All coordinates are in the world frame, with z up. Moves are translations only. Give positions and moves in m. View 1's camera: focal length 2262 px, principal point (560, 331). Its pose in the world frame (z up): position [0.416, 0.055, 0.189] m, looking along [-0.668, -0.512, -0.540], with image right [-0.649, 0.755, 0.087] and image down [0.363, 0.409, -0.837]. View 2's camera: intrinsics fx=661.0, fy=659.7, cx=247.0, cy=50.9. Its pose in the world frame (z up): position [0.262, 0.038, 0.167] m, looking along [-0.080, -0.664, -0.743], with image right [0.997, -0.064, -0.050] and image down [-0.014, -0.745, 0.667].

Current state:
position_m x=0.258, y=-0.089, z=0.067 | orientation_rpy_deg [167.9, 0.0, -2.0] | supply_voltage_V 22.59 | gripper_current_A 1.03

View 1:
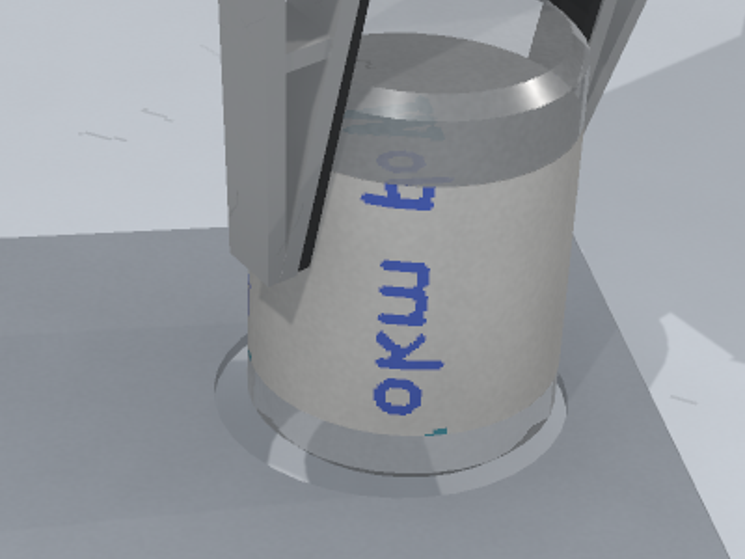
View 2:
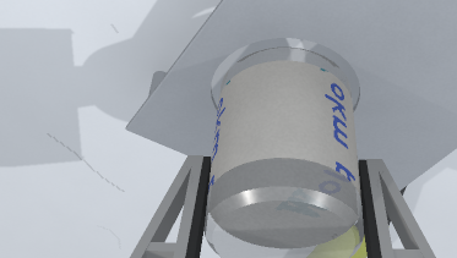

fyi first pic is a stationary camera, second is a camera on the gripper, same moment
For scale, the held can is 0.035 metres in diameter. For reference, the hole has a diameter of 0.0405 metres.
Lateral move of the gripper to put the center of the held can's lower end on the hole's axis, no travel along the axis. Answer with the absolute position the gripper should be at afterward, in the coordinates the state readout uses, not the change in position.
x=0.258, y=-0.091, z=0.067
